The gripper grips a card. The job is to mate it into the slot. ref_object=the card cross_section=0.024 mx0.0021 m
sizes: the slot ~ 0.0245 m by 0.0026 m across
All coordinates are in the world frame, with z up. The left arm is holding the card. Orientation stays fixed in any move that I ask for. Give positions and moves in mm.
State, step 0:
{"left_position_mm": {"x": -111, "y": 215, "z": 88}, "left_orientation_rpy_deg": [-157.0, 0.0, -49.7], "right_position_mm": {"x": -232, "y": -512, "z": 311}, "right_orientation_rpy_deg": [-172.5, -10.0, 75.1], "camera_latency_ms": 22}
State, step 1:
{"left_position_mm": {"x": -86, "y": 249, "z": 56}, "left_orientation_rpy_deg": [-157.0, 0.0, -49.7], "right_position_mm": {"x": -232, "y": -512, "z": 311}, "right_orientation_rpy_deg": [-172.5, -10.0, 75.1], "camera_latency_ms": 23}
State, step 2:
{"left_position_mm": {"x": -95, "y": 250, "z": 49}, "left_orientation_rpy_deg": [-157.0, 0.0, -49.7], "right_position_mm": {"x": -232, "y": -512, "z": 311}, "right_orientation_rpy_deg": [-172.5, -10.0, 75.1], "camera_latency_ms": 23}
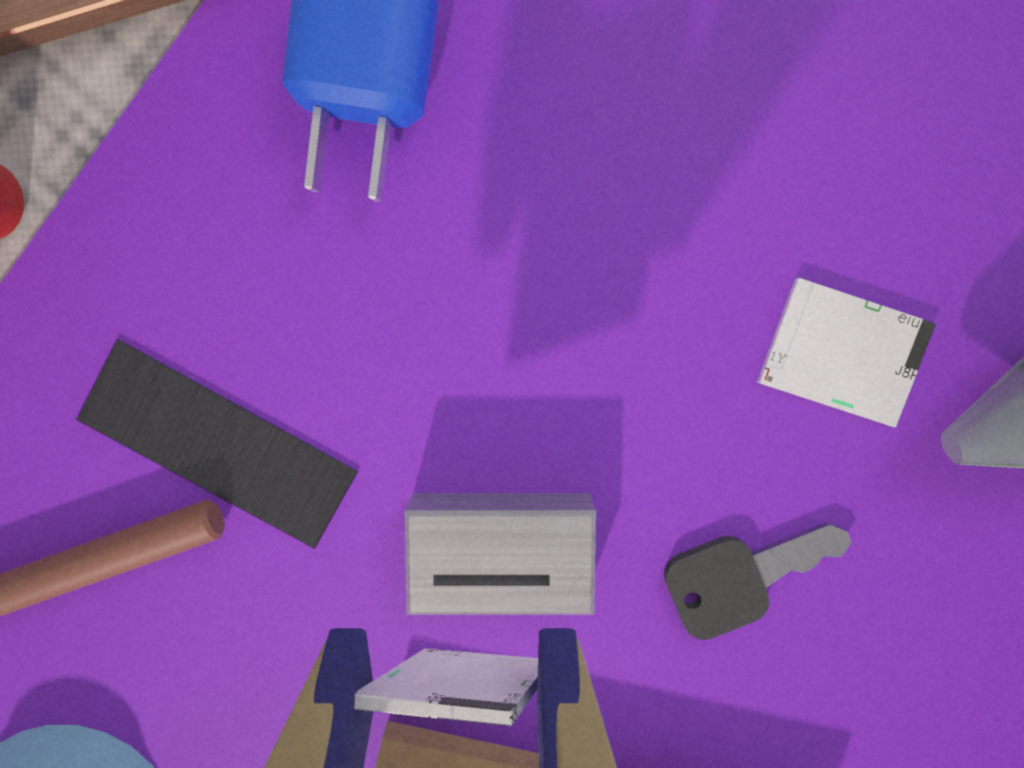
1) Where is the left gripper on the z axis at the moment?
49
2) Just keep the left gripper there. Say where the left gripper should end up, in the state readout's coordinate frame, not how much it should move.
{"x": -95, "y": 250, "z": 49}
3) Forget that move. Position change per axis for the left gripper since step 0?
{"x": 16, "y": 35, "z": -39}
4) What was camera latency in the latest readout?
23 ms
